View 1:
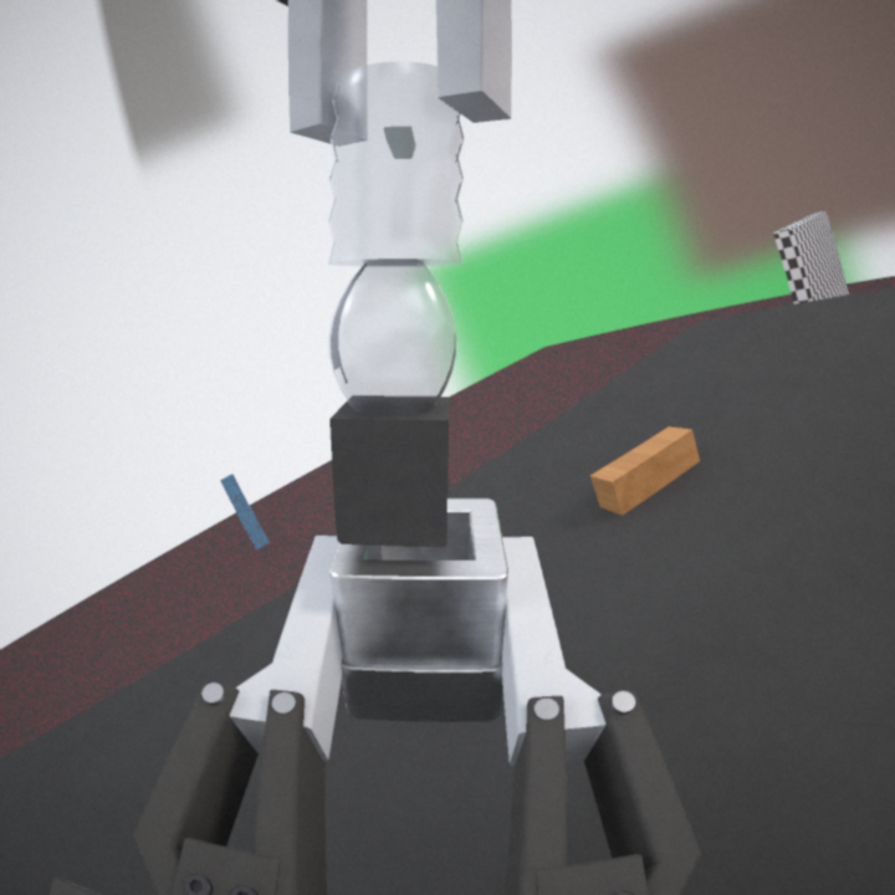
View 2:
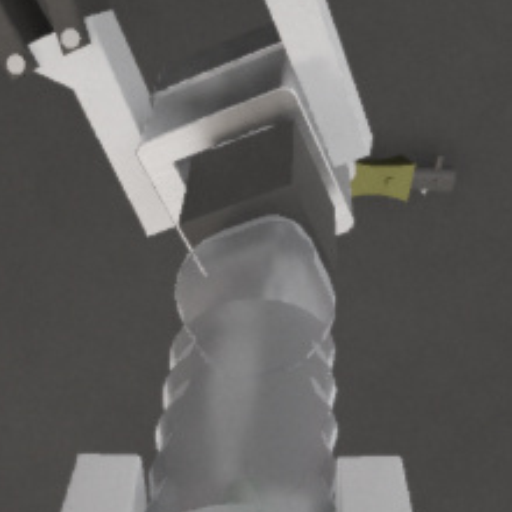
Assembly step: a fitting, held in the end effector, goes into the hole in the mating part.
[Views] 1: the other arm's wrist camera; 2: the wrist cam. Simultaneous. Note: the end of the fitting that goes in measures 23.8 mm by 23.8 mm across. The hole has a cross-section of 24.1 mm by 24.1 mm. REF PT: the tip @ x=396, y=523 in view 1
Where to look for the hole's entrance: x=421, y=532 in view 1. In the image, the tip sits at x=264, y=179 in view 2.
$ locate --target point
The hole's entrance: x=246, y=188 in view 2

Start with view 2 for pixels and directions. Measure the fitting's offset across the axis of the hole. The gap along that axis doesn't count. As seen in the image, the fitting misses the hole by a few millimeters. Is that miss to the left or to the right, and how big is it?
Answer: To the right, 3.9 mm
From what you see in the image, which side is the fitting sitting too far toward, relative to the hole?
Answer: The right
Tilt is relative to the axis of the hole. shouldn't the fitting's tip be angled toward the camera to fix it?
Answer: no
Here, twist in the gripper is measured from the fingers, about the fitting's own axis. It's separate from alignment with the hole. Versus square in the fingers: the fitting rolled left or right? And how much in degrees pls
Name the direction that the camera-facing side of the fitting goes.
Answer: Left, 23 degrees
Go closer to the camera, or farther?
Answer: Farther.
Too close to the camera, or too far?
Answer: Too close.
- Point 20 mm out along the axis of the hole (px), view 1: x=420, y=455
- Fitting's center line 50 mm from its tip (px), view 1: x=394, y=306
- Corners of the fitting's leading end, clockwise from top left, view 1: x=358, y=503, x=445, y=505, x=444, y=547, x=340, y=544
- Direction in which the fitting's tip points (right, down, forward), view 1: [-0.02, 0.96, 0.28]
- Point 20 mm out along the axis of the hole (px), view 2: x=240, y=234
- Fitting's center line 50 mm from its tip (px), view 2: x=253, y=323
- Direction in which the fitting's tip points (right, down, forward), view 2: [0.02, -0.60, 0.80]
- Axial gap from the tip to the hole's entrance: 3.6 mm
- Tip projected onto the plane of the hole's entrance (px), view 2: x=265, y=172
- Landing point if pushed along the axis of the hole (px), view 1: x=397, y=536
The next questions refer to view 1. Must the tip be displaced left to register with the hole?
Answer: No
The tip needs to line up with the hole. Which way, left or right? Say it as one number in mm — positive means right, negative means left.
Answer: 5.9
